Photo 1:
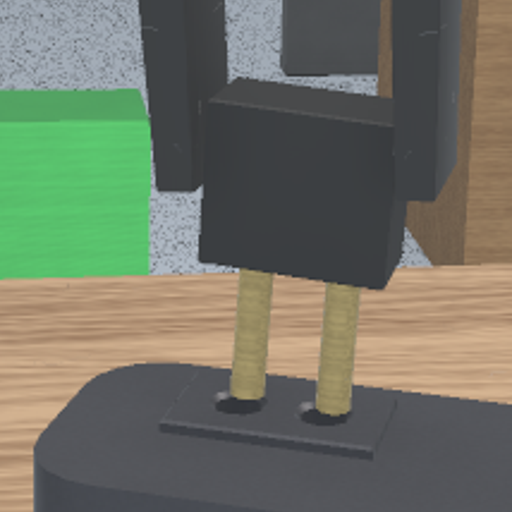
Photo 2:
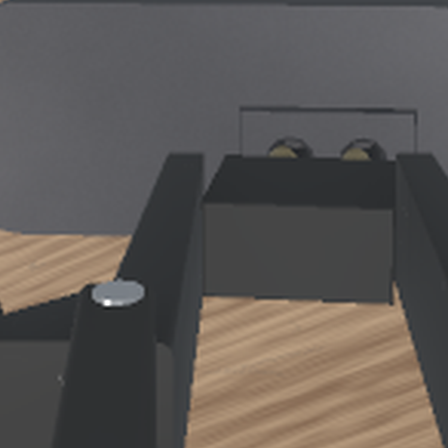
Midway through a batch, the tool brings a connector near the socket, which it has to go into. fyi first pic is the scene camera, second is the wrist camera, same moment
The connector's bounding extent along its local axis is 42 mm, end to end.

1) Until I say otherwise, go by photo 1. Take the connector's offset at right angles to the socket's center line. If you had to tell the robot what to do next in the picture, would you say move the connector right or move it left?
I'd say move it left.
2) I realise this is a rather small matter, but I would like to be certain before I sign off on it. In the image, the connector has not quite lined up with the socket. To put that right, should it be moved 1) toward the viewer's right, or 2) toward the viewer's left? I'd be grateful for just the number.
2
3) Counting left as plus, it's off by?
-1.2 mm
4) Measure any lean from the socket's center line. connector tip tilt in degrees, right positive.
-3
